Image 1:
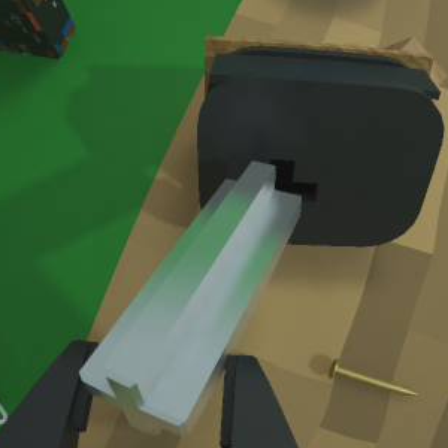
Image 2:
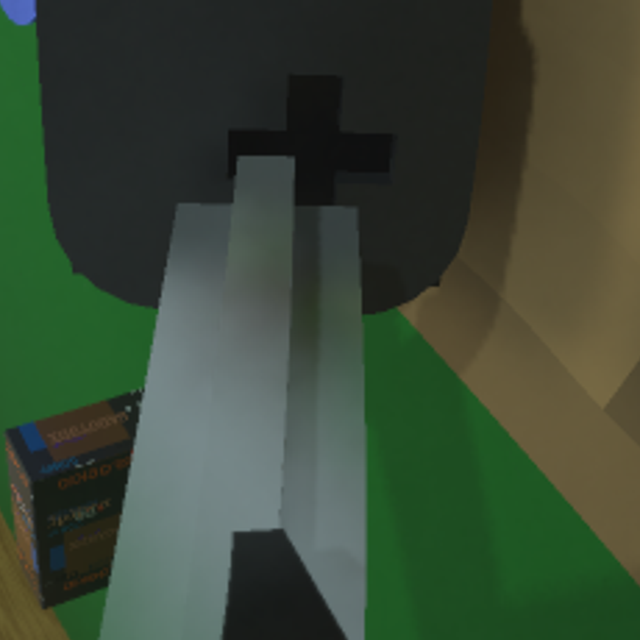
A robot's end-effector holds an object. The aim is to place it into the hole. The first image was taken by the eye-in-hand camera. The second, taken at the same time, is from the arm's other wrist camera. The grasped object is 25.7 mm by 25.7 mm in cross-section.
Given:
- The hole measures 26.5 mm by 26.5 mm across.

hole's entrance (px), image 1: (279, 190)
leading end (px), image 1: (264, 194)
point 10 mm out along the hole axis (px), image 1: (280, 209)
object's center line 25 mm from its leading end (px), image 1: (234, 243)
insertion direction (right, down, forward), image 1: [0.01, -0.56, 0.83]
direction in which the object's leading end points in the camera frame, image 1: [0.34, -0.49, 0.80]
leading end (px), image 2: (267, 219)
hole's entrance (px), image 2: (312, 157)
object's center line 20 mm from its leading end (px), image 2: (260, 325)
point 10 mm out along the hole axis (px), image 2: (315, 181)
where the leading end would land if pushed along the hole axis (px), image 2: (267, 189)
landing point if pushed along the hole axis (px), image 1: (264, 174)

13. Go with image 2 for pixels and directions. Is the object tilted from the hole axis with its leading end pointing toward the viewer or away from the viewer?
toward

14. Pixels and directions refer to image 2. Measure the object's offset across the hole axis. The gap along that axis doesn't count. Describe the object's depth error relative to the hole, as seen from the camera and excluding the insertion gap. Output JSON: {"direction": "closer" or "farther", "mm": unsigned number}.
{"direction": "farther", "mm": 5.1}

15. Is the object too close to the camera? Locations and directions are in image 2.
No.

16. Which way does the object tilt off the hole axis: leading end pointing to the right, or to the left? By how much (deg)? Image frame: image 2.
right, 3°

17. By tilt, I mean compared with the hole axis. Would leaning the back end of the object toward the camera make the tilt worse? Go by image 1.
Yes
